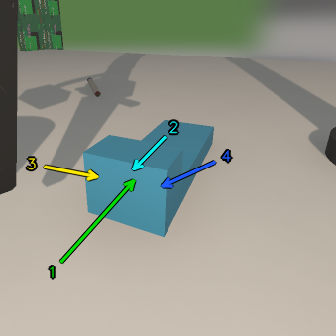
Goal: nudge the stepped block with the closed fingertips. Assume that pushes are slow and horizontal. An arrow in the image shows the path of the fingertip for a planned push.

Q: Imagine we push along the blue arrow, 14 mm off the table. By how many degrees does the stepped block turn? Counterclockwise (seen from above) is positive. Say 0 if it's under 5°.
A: -15
